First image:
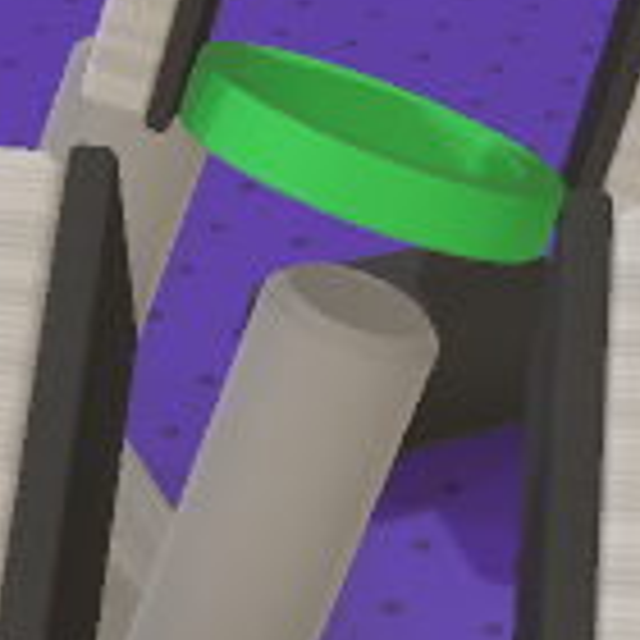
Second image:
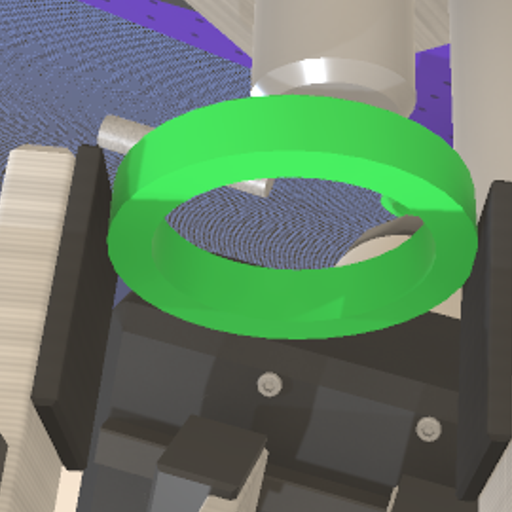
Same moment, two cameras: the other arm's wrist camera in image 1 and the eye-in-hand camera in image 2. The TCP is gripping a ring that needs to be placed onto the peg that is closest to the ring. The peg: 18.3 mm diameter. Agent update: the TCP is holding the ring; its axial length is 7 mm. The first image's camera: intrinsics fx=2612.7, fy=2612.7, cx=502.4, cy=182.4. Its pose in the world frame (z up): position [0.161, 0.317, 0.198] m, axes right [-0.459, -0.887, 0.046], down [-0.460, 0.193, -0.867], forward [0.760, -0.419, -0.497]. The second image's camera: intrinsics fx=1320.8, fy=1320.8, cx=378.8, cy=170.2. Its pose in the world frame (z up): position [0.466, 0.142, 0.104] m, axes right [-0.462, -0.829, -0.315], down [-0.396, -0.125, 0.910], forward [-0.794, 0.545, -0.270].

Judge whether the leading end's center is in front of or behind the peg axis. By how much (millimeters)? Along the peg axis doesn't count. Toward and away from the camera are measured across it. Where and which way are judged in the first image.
behind, 1 mm

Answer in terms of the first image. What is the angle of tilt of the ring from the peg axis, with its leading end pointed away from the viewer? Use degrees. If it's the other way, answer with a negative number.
-7

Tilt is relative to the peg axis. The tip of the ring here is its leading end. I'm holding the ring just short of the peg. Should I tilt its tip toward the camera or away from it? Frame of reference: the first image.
Away from the camera.
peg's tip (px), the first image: (358, 299)
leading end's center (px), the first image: (361, 181)
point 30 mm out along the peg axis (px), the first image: (468, 23)
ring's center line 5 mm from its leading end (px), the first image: (380, 133)
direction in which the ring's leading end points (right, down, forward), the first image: [-0.37, 0.91, 0.19]
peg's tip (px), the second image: (333, 115)
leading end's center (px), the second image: (295, 201)
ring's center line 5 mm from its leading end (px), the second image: (294, 242)
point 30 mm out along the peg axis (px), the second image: (330, 379)
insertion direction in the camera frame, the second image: [-0.01, -0.89, 0.45]
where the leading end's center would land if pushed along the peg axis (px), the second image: (297, 109)
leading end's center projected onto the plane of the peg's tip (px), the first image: (322, 280)
